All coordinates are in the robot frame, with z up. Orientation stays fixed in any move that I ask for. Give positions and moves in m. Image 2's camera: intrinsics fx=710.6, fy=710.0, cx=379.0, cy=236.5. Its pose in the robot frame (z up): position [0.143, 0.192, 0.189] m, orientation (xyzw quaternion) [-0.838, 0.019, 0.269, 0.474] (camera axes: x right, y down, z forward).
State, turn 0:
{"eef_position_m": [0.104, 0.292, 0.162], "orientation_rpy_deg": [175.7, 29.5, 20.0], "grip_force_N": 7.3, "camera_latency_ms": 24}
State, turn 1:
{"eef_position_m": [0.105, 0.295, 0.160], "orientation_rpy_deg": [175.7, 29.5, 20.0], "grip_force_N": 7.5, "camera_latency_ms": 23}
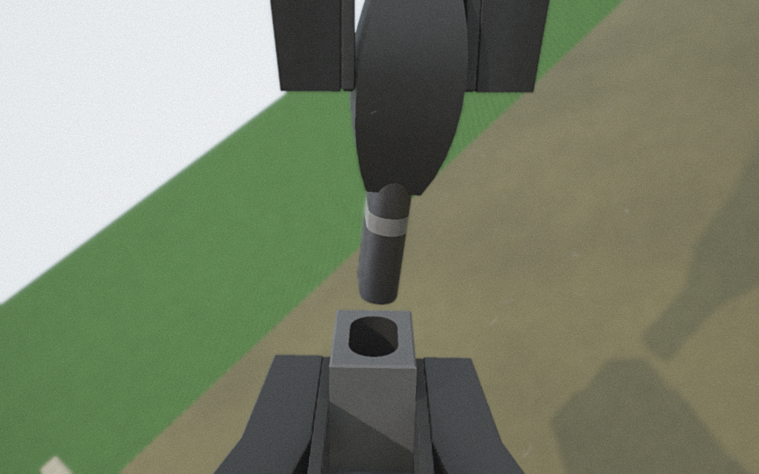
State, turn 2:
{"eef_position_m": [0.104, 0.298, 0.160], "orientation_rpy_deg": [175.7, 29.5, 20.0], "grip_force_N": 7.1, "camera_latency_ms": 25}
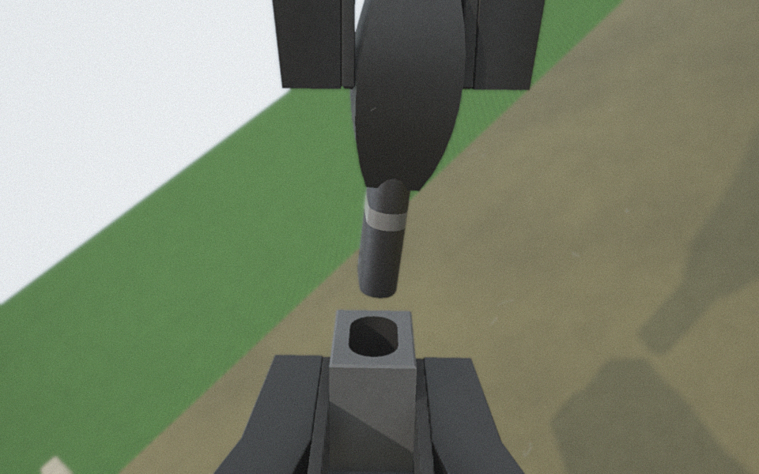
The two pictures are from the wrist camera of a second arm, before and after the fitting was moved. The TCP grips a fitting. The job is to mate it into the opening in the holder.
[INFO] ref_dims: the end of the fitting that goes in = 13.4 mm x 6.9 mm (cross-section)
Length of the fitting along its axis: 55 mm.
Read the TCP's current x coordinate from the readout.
0.104

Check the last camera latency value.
25 ms

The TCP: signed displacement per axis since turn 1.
[-0.001, 0.003, 0.000]
